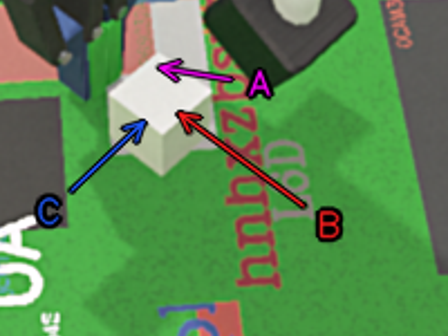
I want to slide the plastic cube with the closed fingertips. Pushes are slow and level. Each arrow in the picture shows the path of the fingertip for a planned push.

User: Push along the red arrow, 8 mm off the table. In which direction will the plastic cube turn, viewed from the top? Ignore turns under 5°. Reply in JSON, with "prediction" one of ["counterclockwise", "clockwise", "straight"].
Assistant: {"prediction": "counterclockwise"}
